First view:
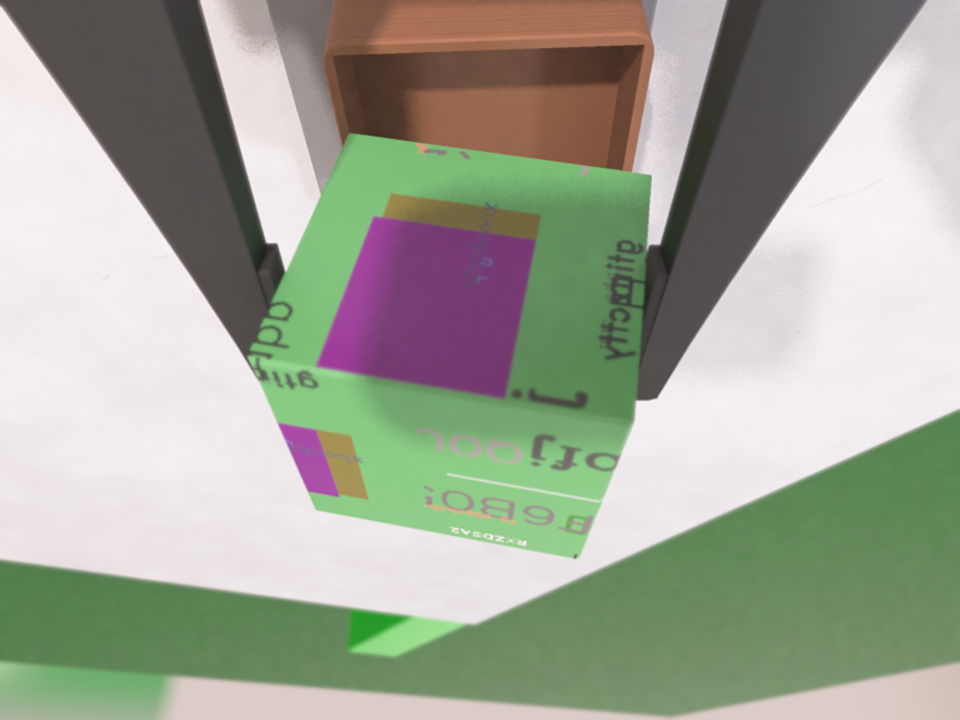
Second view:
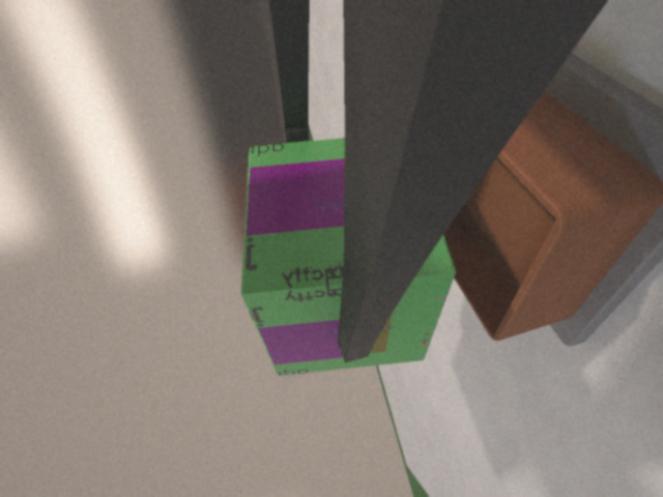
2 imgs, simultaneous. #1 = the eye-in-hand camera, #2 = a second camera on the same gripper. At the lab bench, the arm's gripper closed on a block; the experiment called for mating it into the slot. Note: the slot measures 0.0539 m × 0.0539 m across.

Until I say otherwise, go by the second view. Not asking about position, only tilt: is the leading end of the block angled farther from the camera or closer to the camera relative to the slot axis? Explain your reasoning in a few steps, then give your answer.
If it were straight, the block would be seen about 71° from end-on
It's seen about 77° from end-on
Its tail end leans 77 - 71 = 6° farther from the camera, so its leading end points closer to the camera
So: Closer

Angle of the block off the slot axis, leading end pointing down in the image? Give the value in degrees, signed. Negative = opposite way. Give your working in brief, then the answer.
Leading end at (417, 250)
30 mm back along its center line: (323, 259)
If it were straight, that would be at (326, 275)
The difference has a component of 15.9 px up in the image
At about 3.2 px/mm, that's 15.9 / 3.2 = 5.0 mm
Its tail end leans asin(5.0 / 30) = 10° that way, so its leading end points down in the image
So: 10

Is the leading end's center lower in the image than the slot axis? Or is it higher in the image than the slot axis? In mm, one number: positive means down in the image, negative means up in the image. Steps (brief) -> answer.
Leading end at (417, 250), slot at (467, 221)
Gap along the axis ≈ 15.8 mm
Pushed straight in, it lands at (462, 237)
Its miss has a component of 15.0 px down in the image
Scale that way ≈ 3.17 px/mm
Offset = 15.0 / 3.17 = 4.7 mm
So: 4.7

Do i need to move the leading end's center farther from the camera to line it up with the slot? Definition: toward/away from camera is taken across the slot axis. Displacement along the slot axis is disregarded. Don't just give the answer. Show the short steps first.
The second view: leading end at (417, 250), slot at (467, 221)
The first view: leading end at (493, 256), slot at (490, 172)
Let g be the gap along the axis, d the offset away from the second view's camera, and s the offset downward in the second view
s ≈ 4.7 mm
In the second view it looks 16.9 mm out along the axis: 0.89 g + 0.46 d - 0.01 s = 16.9
In the first view it looks -0.1 mm across the axis (right is positive): -0.61 d + 0.79 s = -0.1
Solving: g = 15.8 mm, d = 6.3 mm
So: No

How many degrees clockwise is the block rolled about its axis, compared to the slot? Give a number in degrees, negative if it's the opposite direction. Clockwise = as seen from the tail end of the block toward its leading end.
3

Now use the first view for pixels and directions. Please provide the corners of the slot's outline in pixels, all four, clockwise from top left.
(332, 55), (644, 44), (607, 258), (378, 265)

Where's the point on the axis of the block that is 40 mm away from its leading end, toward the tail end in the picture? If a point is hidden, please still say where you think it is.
(452, 428)

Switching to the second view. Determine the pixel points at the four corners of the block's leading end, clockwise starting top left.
(409, 134), (456, 271), (424, 357), (395, 238)

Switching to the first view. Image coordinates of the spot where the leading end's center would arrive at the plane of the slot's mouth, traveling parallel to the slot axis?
(491, 201)

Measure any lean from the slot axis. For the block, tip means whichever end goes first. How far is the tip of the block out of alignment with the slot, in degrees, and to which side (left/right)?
11 degrees, right
